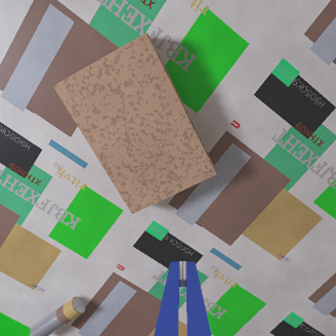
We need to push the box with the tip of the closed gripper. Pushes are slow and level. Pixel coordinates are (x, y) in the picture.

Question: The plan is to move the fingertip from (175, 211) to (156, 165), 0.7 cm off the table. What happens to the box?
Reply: It slides along with almost no turn.
